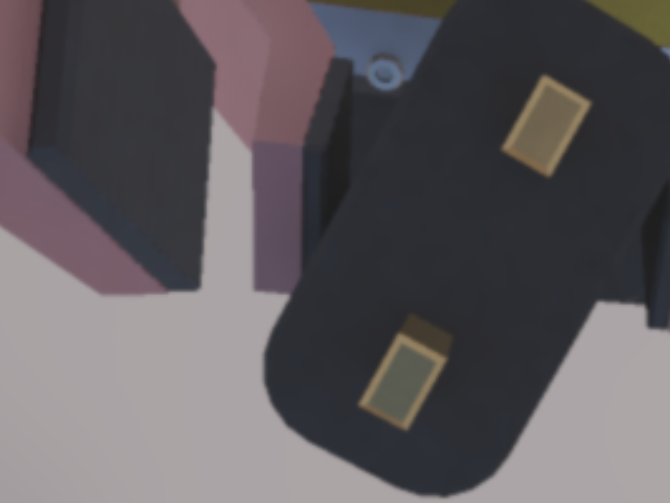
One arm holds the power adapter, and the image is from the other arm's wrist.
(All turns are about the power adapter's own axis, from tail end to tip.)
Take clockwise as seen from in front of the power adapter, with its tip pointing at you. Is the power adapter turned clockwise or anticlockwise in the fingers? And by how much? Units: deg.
Clockwise, 24 deg

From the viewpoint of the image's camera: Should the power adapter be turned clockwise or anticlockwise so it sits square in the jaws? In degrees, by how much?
Anticlockwise, 24 deg

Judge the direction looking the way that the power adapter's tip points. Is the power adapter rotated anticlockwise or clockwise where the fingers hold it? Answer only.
Anticlockwise

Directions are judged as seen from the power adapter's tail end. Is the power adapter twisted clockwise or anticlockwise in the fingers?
Anticlockwise
